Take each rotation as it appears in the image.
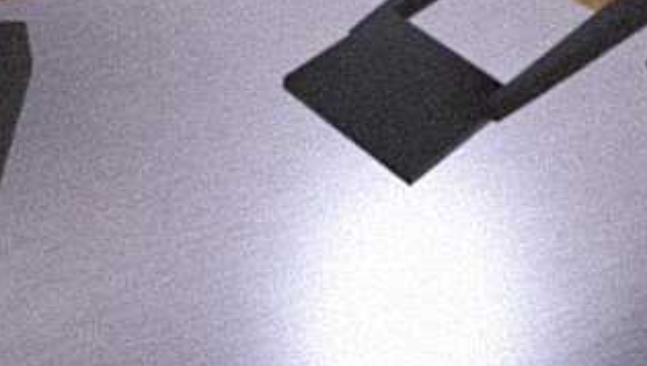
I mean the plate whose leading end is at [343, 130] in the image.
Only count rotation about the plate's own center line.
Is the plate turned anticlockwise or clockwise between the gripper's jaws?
clockwise
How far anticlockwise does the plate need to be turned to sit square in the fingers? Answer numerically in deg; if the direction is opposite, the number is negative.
11
